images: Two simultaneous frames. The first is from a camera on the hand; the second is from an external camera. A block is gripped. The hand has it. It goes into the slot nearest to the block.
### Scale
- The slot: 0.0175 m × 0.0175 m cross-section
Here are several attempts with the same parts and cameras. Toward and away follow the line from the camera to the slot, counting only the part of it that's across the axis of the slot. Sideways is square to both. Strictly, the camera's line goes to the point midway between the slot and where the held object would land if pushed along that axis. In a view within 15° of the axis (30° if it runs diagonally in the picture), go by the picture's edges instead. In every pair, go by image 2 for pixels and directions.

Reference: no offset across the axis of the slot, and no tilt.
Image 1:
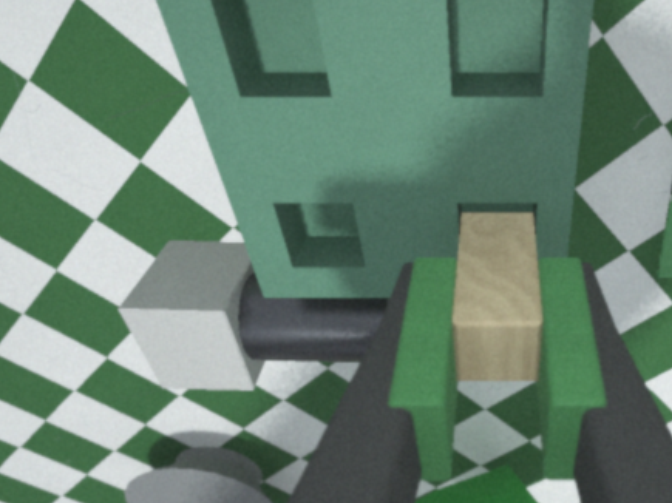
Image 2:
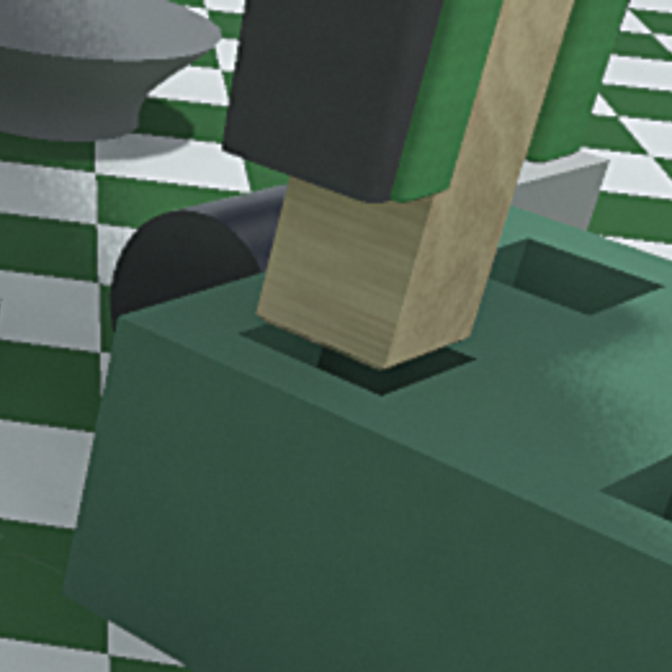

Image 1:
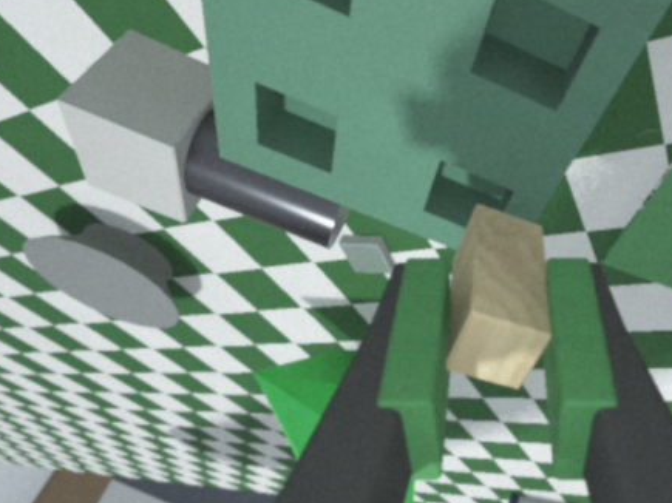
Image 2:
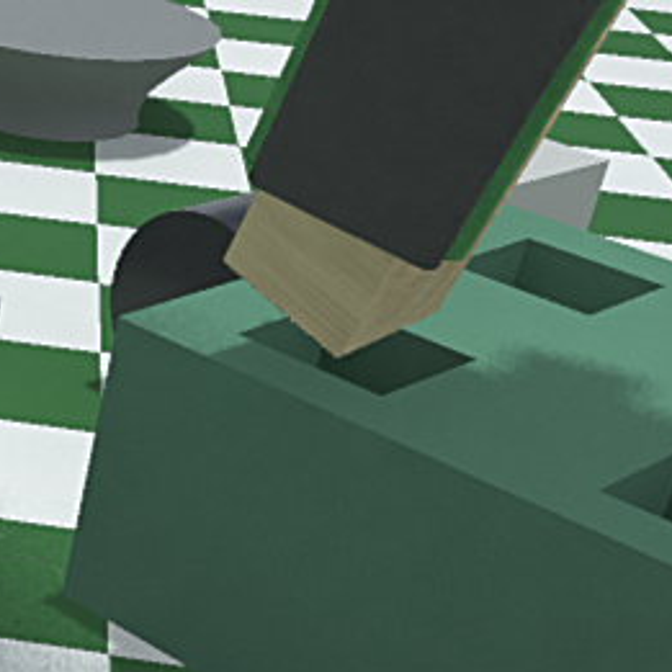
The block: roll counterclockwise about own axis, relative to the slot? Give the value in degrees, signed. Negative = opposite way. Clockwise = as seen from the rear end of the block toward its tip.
-1
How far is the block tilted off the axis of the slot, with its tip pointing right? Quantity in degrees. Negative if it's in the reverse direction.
-12
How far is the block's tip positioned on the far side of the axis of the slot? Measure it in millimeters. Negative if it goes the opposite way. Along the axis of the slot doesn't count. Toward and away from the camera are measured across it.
-8.3
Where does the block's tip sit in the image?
(327, 291)
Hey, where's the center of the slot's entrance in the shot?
(356, 346)
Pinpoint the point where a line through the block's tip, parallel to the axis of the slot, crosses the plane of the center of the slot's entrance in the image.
(307, 366)

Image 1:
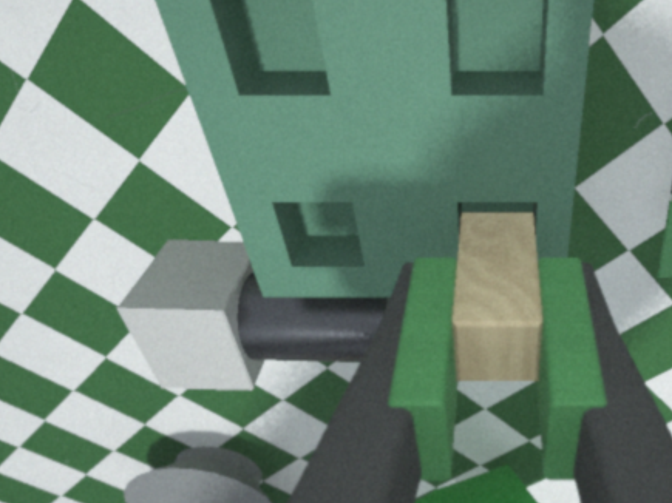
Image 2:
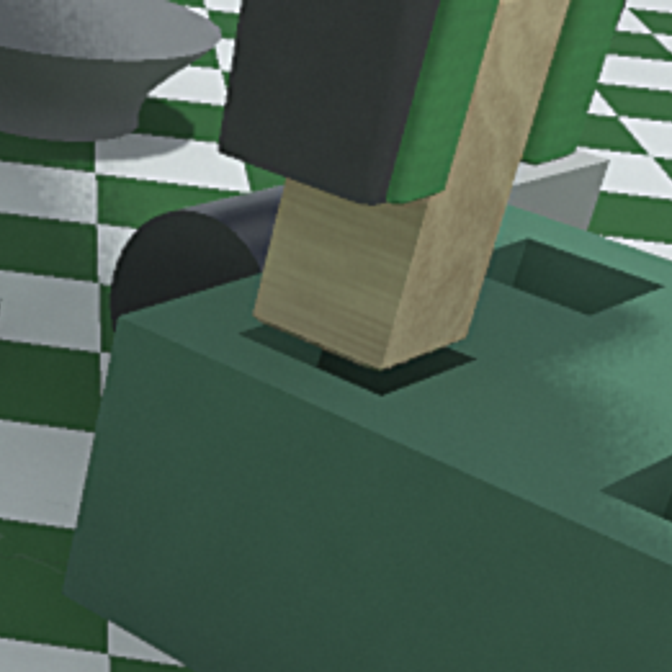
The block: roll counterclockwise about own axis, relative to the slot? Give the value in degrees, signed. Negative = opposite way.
0
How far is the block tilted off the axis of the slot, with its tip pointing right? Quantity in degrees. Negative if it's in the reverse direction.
0
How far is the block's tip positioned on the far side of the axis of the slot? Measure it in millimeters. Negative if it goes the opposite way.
0.1
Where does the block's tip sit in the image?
(357, 332)
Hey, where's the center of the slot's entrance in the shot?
(356, 346)
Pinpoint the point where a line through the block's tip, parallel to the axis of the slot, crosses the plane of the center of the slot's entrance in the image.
(353, 345)

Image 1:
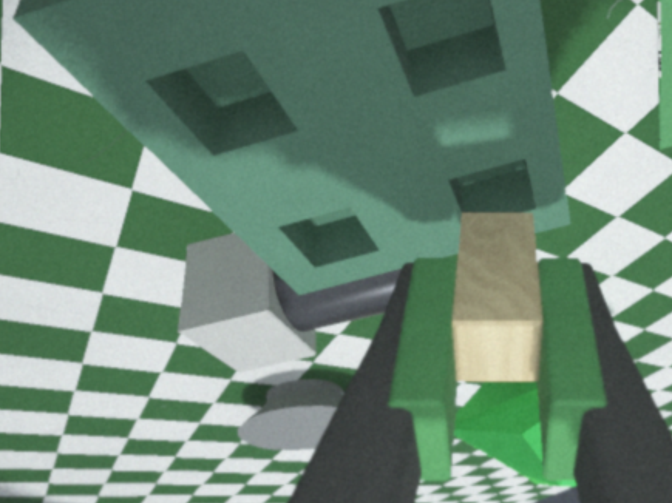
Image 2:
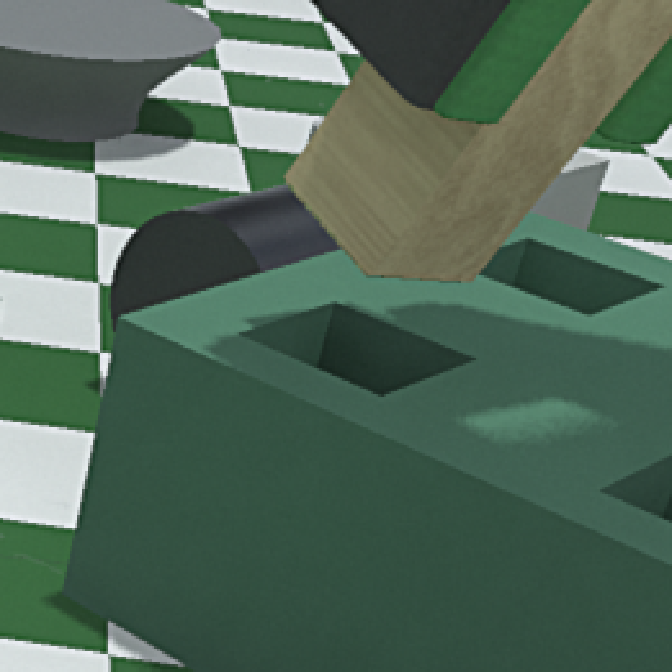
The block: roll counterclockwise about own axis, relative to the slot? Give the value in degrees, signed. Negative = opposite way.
-13
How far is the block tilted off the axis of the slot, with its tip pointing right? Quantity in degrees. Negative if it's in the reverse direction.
-20
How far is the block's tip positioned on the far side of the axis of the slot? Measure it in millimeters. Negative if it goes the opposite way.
2.7
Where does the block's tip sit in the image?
(373, 234)
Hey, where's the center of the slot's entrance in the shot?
(356, 346)
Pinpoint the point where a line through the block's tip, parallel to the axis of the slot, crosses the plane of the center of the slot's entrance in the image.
(346, 334)

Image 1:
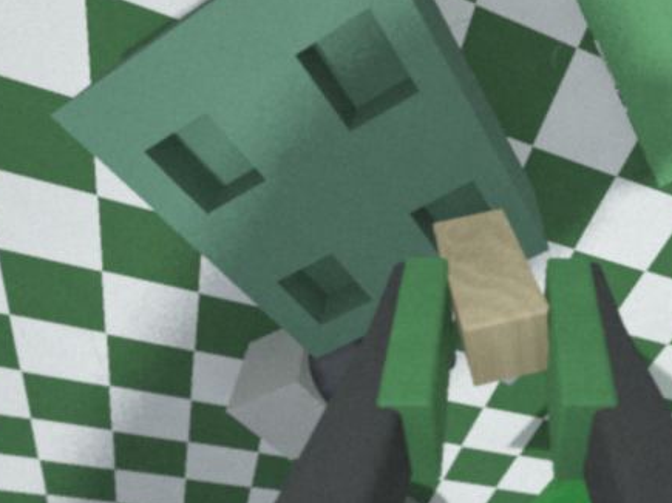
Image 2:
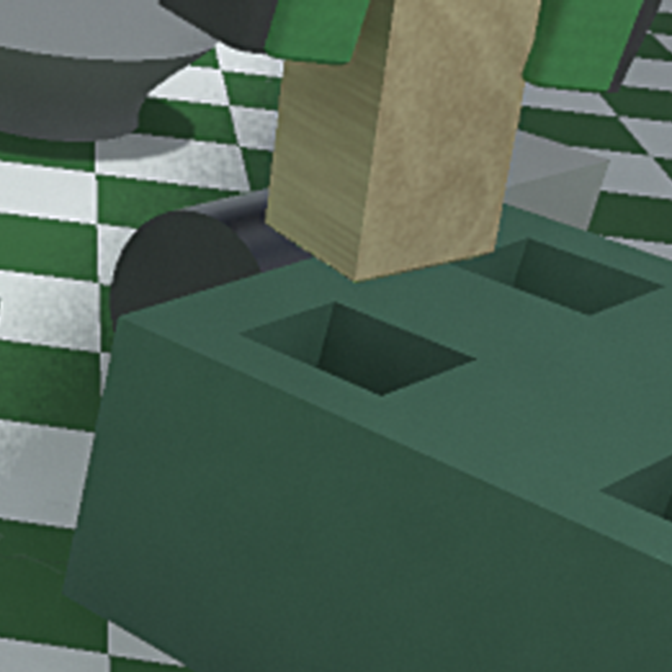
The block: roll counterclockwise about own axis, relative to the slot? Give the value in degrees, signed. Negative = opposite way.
-21
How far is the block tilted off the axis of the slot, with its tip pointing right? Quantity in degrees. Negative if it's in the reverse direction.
6
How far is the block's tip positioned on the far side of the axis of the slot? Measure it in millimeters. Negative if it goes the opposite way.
-3.4
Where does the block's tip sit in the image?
(376, 242)
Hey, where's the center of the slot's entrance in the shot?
(356, 346)
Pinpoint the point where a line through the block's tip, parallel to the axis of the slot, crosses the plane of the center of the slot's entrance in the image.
(344, 356)

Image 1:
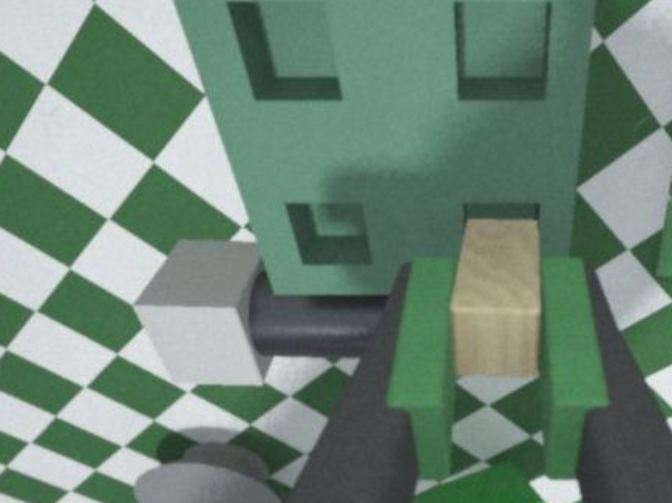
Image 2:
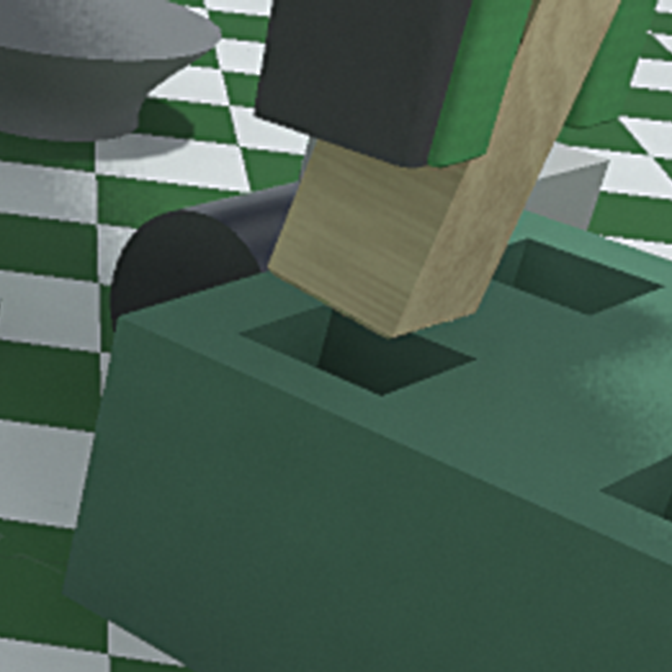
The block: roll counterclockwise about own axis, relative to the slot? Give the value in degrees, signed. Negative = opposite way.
0
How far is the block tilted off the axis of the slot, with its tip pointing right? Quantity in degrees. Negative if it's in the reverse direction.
-7
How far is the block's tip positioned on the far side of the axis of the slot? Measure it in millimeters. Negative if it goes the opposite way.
-0.2
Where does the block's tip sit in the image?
(368, 295)
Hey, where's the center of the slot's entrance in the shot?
(356, 346)
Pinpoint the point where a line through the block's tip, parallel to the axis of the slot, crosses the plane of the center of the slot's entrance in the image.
(354, 346)
